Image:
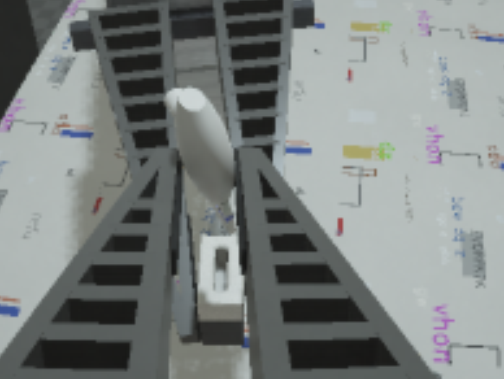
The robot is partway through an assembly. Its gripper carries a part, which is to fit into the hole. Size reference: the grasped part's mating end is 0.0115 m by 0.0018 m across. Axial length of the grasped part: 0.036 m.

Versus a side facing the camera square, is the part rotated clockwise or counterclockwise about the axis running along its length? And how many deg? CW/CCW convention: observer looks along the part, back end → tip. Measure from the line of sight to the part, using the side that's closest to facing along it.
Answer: 14 degrees counterclockwise
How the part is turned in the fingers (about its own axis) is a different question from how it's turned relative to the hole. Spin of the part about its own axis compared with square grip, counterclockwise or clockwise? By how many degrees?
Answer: 24 degrees counterclockwise
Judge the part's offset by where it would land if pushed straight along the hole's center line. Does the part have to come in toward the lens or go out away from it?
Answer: out
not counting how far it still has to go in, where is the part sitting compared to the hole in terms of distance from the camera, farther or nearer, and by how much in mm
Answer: nearer, 2.8 mm
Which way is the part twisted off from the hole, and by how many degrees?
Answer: Counterclockwise, 27°
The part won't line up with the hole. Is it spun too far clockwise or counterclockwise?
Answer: It's spun 27° too far counterclockwise.
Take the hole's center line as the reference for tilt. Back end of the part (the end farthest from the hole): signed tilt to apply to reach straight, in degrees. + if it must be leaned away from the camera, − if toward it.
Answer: -4°
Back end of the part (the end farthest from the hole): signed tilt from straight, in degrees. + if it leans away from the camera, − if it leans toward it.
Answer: 4°
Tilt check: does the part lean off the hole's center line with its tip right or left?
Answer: right
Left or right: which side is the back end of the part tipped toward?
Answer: Left
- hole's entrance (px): (220, 268)
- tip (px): (222, 217)
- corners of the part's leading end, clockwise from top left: (209, 203), (216, 200), (236, 231), (229, 235)
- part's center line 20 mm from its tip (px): (206, 155)
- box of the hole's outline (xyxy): [213, 247, 228, 290]
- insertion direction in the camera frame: [0.04, 0.65, 0.76]
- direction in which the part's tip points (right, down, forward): [0.16, 0.69, 0.71]
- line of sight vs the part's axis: 41 degrees
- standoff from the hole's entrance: 26.0 mm
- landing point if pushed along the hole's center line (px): (226, 277)
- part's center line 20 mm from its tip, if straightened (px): (218, 159)
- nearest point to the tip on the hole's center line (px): (216, 207)
